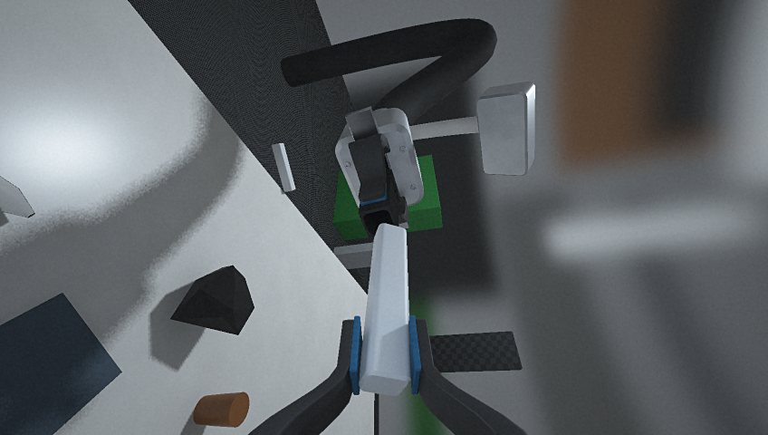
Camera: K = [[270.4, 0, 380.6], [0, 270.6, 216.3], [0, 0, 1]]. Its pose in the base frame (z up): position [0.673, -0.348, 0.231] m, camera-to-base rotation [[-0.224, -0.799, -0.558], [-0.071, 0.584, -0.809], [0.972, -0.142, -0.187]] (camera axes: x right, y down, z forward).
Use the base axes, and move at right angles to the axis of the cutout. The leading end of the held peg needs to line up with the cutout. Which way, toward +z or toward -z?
-z
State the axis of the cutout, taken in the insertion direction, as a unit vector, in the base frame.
[0.00, -1.00, -0.04]
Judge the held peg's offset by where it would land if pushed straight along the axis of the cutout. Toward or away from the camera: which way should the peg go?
Away from the camera
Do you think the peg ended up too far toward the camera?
Yes
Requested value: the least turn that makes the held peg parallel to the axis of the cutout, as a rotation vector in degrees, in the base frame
[2, 0, -2]
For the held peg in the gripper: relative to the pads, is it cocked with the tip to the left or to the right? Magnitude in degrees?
right, 3 degrees
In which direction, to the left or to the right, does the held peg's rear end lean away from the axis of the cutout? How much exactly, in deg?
left, 1 degree
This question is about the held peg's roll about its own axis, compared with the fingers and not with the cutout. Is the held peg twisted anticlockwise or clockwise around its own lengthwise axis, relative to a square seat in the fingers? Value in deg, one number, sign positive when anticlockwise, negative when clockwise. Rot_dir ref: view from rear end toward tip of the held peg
-17
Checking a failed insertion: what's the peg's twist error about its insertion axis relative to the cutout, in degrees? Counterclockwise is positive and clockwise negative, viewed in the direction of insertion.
-34°
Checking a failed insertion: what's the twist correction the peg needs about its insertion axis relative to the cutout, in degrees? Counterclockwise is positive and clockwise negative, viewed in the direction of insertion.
34°
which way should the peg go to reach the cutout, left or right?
left
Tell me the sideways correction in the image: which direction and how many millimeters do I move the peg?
Left, 6.6 mm
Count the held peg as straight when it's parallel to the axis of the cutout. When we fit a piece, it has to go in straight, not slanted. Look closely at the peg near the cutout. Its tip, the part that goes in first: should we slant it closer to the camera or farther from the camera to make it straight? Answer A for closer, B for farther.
B
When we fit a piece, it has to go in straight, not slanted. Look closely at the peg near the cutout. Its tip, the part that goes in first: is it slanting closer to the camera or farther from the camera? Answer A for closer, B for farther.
A
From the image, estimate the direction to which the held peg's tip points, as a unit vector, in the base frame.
[0.03, -1.00, -0.01]
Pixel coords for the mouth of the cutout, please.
(378, 222)
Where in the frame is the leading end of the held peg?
(389, 234)
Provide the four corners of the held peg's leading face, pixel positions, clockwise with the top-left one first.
(381, 222), (405, 228), (397, 246), (374, 240)
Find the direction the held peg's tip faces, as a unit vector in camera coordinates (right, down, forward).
[0.05, -0.61, 0.79]
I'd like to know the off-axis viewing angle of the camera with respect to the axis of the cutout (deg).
37 degrees
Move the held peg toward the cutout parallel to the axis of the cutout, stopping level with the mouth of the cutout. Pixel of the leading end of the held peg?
(390, 216)
